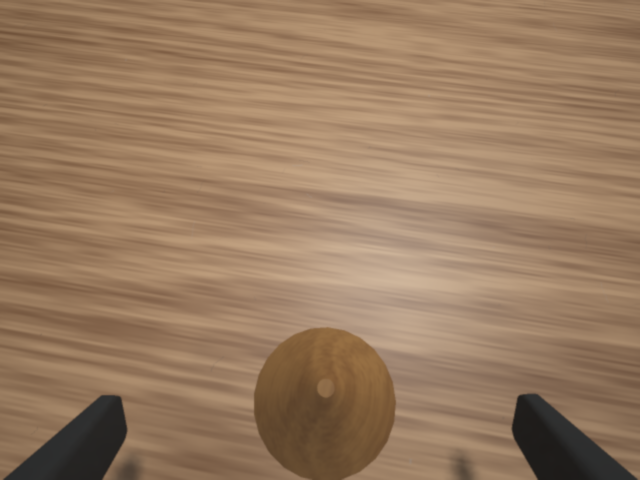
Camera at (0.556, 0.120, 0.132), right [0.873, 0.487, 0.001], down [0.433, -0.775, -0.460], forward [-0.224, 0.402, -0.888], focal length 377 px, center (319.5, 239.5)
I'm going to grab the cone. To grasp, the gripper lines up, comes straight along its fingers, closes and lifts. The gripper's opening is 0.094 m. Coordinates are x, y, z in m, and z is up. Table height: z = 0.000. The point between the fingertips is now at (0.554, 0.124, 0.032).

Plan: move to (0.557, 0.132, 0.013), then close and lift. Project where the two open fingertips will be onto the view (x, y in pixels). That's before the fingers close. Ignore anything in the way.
(181, 397) and (503, 396)

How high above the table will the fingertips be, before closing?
0.013 m

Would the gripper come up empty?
Yes
